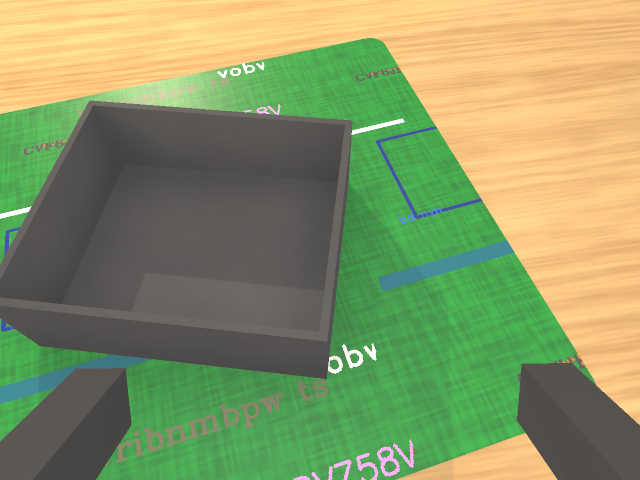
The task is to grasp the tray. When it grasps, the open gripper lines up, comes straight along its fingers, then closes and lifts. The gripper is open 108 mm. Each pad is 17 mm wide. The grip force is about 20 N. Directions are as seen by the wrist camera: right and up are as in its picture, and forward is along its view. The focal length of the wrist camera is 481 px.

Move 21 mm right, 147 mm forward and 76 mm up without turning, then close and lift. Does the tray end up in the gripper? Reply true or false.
true

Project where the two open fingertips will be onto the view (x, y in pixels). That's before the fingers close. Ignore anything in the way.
[265, 184] and [450, 182]

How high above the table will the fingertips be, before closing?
37 mm

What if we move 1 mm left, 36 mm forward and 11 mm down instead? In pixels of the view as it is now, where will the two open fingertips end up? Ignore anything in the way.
[167, 393] and [473, 390]

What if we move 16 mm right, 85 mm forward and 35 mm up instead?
[238, 257] and [475, 254]
